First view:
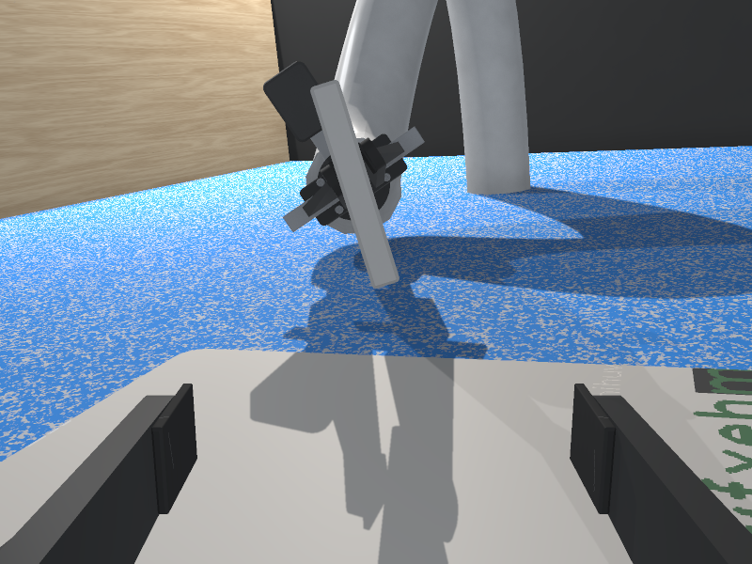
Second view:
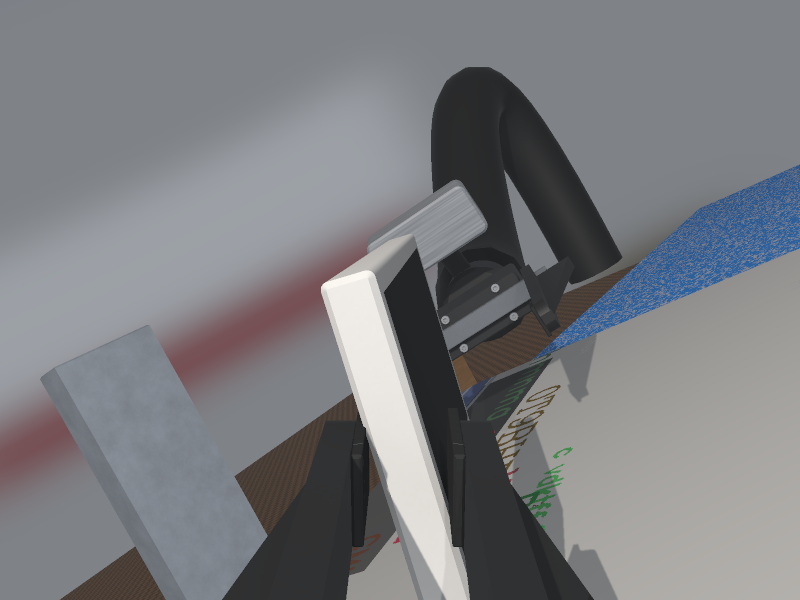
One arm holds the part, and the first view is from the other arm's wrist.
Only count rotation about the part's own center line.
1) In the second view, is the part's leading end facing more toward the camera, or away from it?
away
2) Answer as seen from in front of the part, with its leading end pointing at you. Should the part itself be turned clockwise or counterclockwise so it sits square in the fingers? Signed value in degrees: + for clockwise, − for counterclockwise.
-17
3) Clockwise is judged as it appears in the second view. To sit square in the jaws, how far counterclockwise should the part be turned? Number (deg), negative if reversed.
-17
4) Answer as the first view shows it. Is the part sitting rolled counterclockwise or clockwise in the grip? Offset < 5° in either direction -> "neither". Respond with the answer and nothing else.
clockwise
